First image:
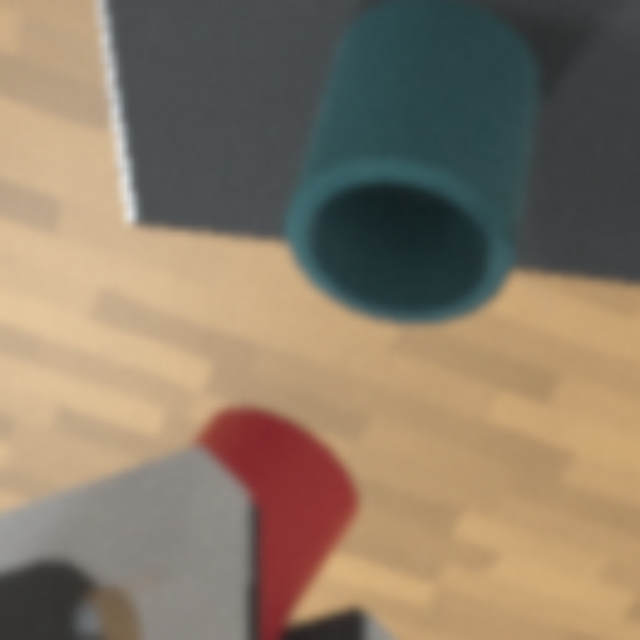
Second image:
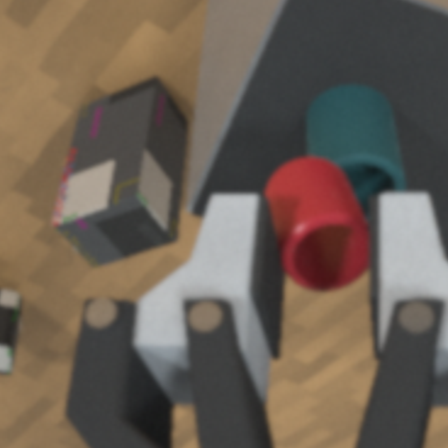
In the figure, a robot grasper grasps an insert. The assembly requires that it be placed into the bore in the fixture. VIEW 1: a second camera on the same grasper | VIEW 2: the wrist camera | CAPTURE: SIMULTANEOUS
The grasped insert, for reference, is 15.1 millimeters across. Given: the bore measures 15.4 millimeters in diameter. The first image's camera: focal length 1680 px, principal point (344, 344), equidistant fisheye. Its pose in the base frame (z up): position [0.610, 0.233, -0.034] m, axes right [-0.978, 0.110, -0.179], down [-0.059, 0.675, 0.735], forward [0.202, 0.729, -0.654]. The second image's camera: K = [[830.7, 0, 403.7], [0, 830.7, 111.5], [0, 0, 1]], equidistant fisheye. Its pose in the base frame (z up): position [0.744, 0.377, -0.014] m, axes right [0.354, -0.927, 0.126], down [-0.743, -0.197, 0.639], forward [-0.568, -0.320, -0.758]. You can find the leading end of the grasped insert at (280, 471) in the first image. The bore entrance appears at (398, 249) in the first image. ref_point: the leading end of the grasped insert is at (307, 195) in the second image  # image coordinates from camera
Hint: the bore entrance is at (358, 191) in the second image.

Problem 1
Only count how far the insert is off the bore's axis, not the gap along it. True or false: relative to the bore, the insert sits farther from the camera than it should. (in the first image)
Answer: True

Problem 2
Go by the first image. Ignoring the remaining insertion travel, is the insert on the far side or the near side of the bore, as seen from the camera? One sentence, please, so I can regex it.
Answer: It is on the far side.

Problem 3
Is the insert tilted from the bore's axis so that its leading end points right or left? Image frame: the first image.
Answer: Right
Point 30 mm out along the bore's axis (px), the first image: (331, 544)
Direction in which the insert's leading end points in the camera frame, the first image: [0.46, -0.64, 0.61]
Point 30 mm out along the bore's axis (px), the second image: (373, 311)
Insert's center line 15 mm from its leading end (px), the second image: (324, 240)
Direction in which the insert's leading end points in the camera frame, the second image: [-0.28, -0.41, 0.87]
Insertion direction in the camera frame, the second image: [-0.13, -0.64, 0.76]
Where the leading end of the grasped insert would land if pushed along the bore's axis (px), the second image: (304, 145)
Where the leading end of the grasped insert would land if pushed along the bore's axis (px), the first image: (310, 356)

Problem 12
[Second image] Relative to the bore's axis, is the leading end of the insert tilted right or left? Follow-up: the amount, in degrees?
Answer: Left, 9.5 deg

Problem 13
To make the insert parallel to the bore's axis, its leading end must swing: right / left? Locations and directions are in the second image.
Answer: Right
